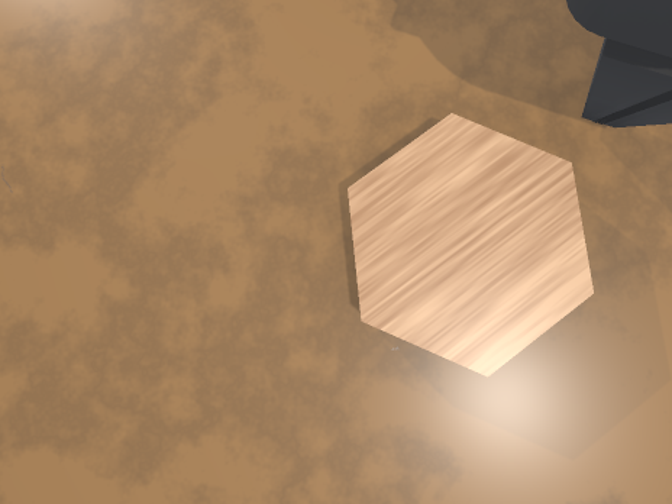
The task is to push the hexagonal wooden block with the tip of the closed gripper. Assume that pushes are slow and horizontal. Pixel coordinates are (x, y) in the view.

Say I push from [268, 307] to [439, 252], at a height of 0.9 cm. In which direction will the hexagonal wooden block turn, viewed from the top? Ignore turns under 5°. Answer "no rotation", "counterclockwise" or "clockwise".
no rotation
